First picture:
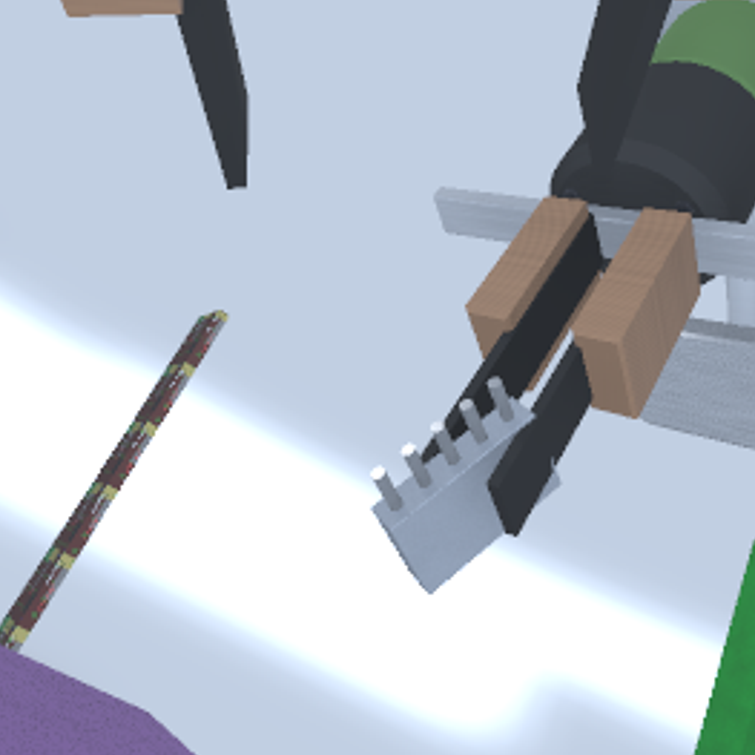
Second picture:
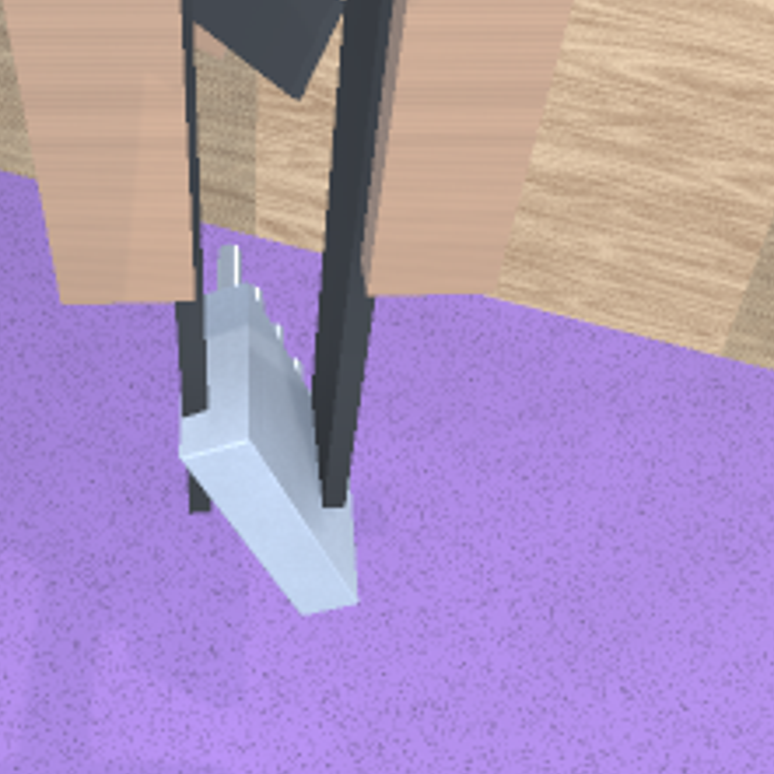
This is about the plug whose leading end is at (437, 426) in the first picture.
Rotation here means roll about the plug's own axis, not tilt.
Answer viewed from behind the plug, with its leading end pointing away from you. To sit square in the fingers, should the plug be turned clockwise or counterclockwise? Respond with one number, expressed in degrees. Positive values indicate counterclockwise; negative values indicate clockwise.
-23
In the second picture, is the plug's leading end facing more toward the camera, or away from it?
away
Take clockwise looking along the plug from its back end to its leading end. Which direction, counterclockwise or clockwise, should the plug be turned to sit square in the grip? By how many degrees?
23° clockwise
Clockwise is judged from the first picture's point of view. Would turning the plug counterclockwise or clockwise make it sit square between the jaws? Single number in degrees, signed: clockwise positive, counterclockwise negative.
-23
